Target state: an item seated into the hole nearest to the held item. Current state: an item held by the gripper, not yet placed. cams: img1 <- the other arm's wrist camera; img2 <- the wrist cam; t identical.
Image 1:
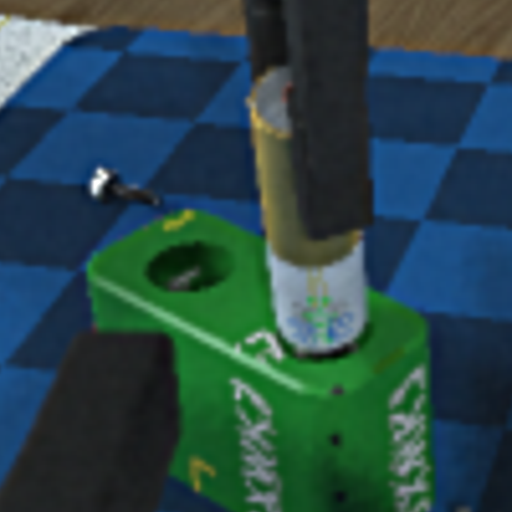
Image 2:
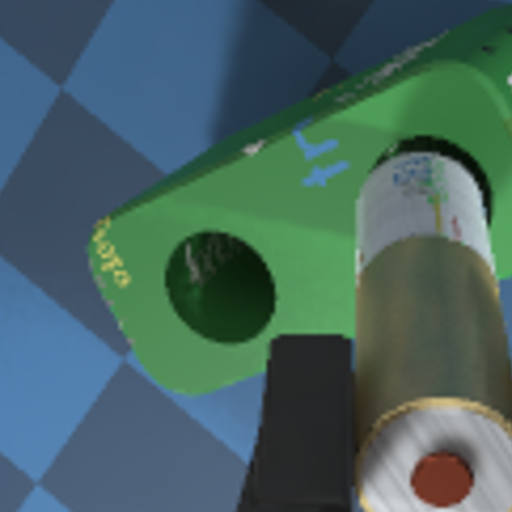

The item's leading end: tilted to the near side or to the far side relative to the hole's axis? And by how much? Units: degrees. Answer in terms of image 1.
20° to the far side
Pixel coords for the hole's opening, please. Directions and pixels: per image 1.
(323, 332)
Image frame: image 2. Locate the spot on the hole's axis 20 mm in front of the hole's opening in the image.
(387, 245)
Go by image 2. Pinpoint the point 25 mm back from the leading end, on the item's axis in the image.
(426, 290)
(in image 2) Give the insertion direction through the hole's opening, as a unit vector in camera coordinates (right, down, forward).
[0.33, -0.28, 0.90]
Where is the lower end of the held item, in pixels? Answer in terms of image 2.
(419, 209)
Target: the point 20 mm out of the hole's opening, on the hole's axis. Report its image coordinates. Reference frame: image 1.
(316, 250)
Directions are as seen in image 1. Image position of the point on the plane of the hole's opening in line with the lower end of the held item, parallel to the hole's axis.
(323, 332)
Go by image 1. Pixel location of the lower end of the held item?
(321, 313)
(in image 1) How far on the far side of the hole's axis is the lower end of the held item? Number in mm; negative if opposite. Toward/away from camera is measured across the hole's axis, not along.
0
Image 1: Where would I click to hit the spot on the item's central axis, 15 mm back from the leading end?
(317, 269)
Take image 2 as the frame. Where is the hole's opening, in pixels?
(429, 199)
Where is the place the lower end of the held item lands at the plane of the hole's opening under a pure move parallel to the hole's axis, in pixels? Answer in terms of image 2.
(429, 198)
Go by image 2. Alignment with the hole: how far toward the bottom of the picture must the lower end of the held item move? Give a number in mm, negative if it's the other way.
0
